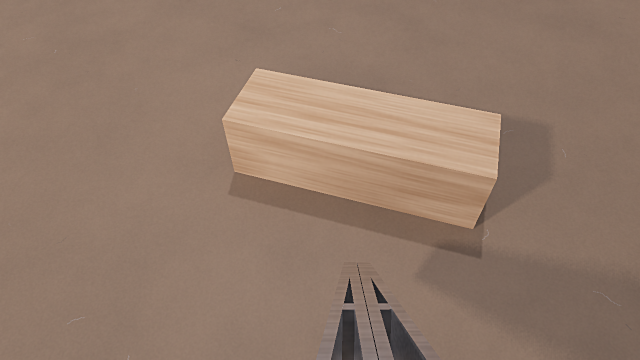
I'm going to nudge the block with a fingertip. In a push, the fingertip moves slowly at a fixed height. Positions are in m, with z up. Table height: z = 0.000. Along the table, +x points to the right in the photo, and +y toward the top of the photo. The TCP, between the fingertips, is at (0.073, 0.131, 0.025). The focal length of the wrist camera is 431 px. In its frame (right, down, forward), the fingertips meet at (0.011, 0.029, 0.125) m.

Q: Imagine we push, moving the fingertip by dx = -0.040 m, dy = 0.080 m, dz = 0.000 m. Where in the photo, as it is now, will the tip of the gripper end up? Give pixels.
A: (248, 101)

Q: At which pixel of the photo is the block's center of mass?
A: (359, 144)

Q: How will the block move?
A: It slides, and turns clockwise by about 20° (seen from above).
